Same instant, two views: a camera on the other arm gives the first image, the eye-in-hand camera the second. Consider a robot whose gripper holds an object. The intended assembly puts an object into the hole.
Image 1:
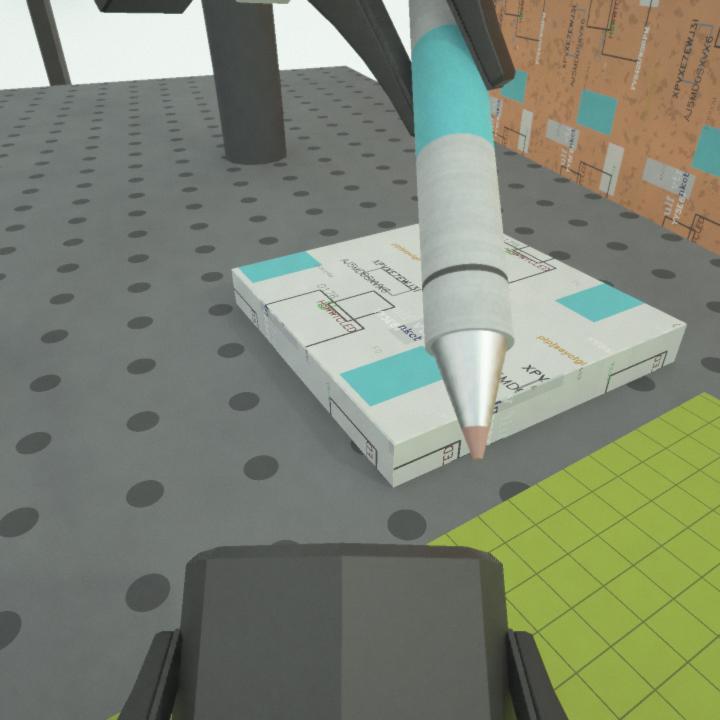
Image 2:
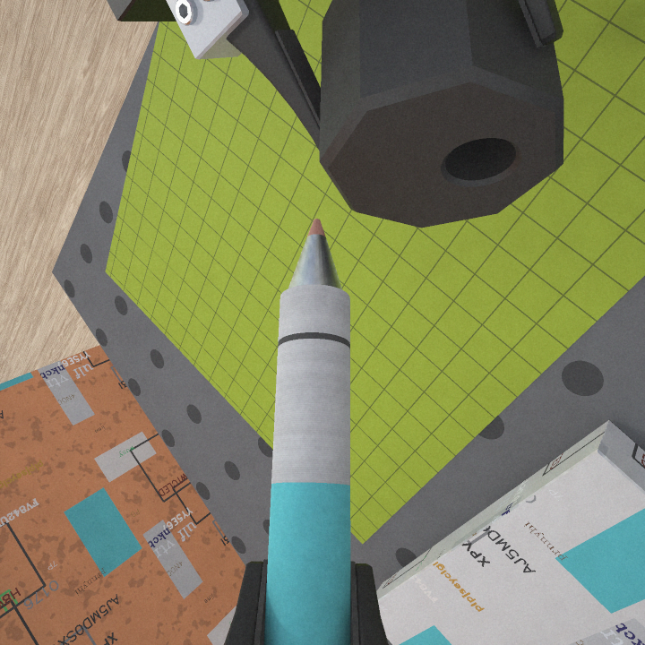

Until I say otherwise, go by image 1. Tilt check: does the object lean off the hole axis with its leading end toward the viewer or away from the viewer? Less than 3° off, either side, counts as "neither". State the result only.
neither

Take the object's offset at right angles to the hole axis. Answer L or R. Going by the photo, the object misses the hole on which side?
R

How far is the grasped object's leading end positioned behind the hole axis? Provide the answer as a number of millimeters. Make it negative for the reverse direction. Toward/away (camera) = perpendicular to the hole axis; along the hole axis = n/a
-17.8

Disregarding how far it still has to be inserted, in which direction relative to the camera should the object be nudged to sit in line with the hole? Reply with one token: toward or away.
away

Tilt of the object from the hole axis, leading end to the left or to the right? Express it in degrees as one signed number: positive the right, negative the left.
0
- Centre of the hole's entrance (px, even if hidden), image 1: x=304, y=554
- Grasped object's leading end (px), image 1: x=477, y=459
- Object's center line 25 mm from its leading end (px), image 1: x=464, y=282
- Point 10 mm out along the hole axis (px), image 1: x=306, y=486
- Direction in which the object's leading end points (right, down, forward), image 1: [0.00, 0.93, -0.36]
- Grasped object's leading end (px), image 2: x=316, y=220
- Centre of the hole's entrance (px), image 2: x=480, y=164
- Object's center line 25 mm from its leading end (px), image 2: x=313, y=352
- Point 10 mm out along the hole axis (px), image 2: x=485, y=211
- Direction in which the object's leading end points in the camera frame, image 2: [0.02, -0.94, 0.35]
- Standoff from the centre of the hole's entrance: 10.5 mm
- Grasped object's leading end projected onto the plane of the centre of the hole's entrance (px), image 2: x=318, y=171
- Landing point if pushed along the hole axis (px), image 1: x=484, y=546
